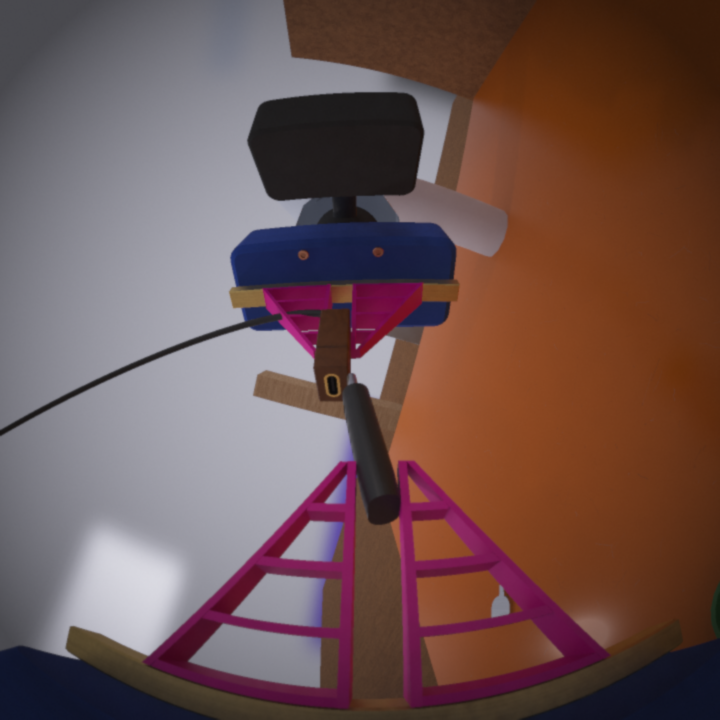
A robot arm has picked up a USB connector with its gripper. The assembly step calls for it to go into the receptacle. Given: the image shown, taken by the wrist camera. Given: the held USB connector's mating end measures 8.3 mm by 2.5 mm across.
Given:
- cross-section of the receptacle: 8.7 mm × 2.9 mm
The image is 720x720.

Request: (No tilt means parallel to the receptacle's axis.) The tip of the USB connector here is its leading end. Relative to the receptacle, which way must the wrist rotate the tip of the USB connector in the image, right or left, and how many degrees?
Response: Right, 8.1 degrees

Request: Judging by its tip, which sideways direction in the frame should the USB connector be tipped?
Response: Right

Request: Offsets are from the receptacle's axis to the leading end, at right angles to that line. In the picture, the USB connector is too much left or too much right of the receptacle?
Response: Too much right

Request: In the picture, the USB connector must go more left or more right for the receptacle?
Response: More left

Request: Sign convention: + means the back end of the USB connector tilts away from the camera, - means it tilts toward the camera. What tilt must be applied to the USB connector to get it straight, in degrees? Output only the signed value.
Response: +13.6

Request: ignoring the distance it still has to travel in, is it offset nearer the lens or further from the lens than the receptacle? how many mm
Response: nearer the lens, 4 mm
